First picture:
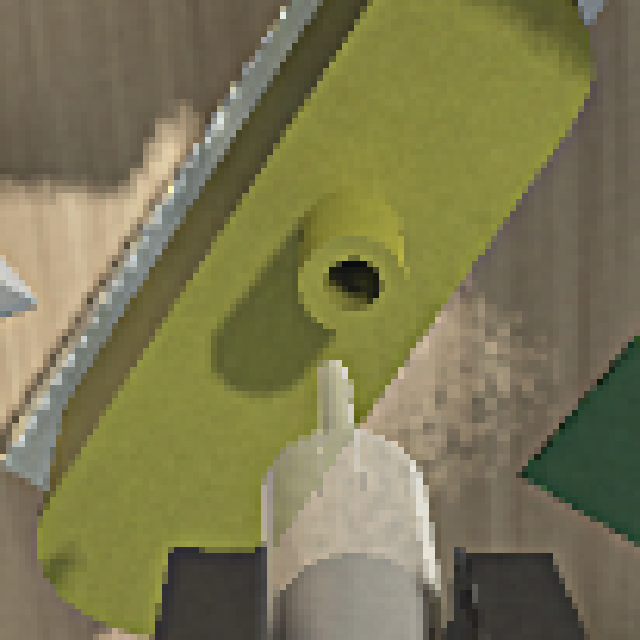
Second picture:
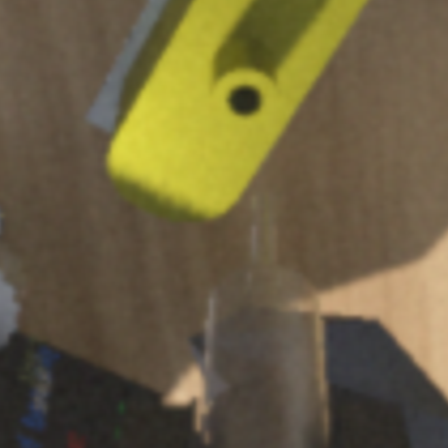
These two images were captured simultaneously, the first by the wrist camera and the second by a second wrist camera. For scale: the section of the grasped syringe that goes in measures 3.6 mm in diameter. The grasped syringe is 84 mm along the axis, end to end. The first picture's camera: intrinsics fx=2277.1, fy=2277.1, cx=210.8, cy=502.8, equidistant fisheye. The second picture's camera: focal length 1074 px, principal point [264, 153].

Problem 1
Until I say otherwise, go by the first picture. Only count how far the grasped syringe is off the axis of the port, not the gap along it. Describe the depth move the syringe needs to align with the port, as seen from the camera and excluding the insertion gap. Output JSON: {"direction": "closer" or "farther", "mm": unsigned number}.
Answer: {"direction": "farther", "mm": 2.5}
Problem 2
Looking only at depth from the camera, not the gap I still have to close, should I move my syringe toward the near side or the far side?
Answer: Toward the far side.
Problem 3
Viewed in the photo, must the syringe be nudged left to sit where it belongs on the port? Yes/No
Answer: No
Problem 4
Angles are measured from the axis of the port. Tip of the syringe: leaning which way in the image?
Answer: Left
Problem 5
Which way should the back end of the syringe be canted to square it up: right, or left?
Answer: It should be canted left.
